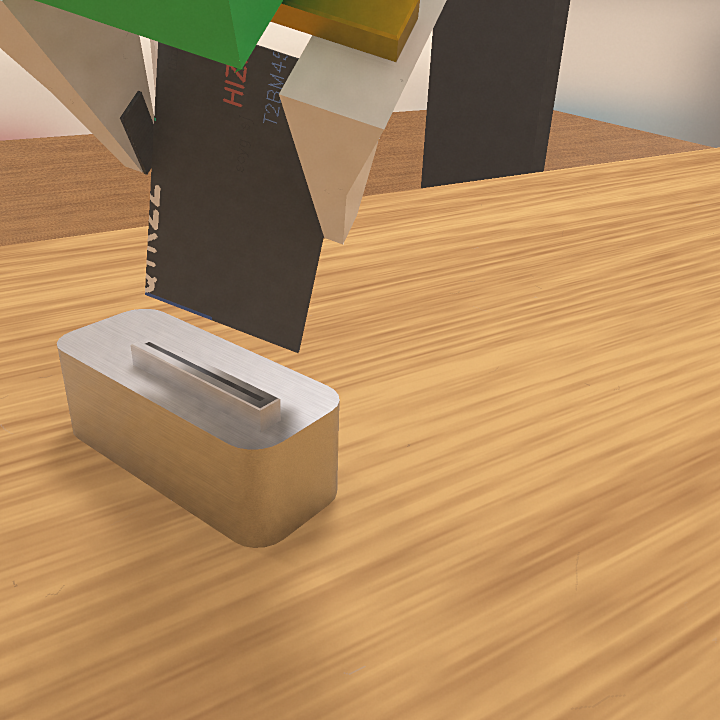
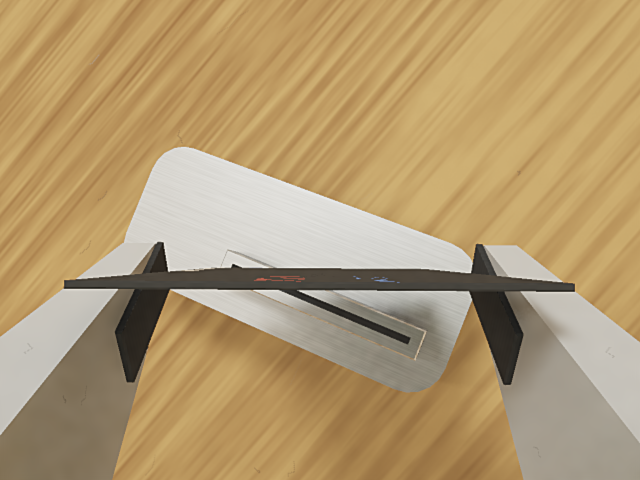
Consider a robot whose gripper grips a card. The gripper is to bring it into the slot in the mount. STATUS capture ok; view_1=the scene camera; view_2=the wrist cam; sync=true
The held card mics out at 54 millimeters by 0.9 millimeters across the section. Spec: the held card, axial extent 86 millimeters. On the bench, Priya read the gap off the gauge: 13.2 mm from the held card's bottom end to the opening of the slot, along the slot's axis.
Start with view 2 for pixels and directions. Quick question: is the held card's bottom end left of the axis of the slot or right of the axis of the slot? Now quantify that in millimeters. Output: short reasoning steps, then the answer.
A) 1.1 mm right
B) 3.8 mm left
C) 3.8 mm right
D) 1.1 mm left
Tip at (319, 269), slot at (316, 302)
Gap along the axis ≈ 13.2 mm
Pushed straight in, it lands at (329, 272)
Its miss has a component of 13.2 px right
Scale that way ≈ 3.49 px/mm
Offset = 13.2 / 3.49 = 3.8 mm
=> C
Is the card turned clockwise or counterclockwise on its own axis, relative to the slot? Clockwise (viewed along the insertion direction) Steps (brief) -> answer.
Across its tip, its midline runs from (220, 269) to (419, 270)
Matched to the slot, that would run from (227, 233) to (412, 306)
So it's rolled about 21° counterclockwise
=> counterclockwise
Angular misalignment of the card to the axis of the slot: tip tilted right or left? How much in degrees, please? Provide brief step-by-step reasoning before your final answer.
Tip at (319, 269)
50 mm back along its center line: (319, 275)
If it were straight, that would be at (256, 251)
The difference has a component of 60.9 px right
At about 5.67 px/mm, that's 60.9 / 5.67 = 10.7 mm
Its tail end leans asin(10.7 / 50) = 12° that way, so its tip points left
=> 12° left
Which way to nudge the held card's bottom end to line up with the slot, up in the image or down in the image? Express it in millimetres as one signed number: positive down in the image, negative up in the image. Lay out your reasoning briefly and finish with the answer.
Tip at (319, 269), slot at (316, 302)
Gap along the axis ≈ 13.2 mm
Pushed straight in, it lands at (329, 272)
Its miss has a component of 29.5 px up in the image
Scale that way ≈ 3.58 px/mm
Offset = 29.5 / 3.58 = 8.2 mm
=> 8.2
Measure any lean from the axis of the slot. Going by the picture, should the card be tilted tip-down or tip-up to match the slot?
tip-down
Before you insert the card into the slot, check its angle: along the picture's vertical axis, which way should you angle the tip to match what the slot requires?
Down
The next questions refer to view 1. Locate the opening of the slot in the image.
(201, 369)
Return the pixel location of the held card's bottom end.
(221, 323)
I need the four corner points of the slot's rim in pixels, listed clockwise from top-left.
(145, 344), (149, 342), (264, 398), (259, 400)
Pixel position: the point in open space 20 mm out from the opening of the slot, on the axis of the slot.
(196, 312)
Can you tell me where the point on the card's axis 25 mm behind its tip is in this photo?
(229, 255)
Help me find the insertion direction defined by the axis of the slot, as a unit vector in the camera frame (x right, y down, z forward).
[-0.04, 0.88, 0.47]
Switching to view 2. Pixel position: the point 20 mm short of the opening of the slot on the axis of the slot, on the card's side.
(298, 301)
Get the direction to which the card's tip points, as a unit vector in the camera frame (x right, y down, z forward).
[0.00, 0.03, 1.00]
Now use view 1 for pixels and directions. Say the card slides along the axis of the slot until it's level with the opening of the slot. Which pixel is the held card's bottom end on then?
(223, 359)
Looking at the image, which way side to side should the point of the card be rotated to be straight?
Right
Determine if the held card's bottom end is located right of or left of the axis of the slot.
right
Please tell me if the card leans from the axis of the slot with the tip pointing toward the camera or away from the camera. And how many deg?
10° away
